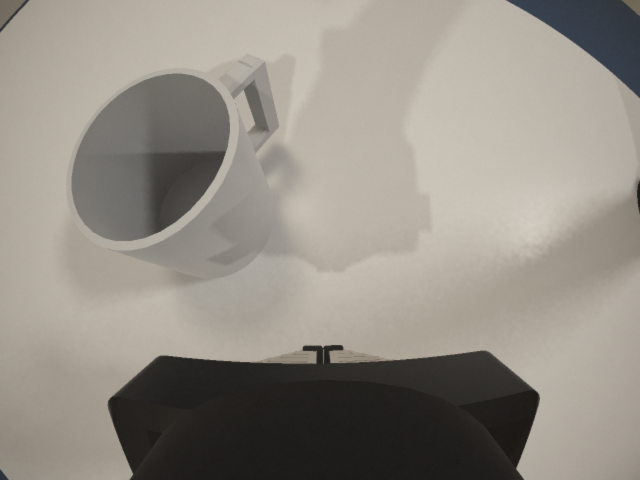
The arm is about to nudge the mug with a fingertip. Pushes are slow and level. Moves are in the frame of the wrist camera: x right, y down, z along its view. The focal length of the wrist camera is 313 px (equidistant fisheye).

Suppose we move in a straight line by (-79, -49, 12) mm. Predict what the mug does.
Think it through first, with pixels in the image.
The push goes from (323, 358) to (160, 244).
In the image, it goes mostly left.
The center of mass is at (196, 185). Projected to the push's height, it's at (185, 174).
The push's line passes below the center of mass.
Pushing left, below the center of mass, turns it clockwise.
Answer: It slides, and turns clockwise by about 25° (seen from above).

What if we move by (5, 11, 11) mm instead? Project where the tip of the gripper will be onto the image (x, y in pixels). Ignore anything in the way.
(333, 371)

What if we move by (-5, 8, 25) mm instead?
(312, 355)

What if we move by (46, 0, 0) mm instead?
(426, 354)

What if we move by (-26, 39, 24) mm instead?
(275, 406)

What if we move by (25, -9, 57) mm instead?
(364, 309)

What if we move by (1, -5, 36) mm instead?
(324, 324)

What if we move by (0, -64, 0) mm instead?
(323, 208)
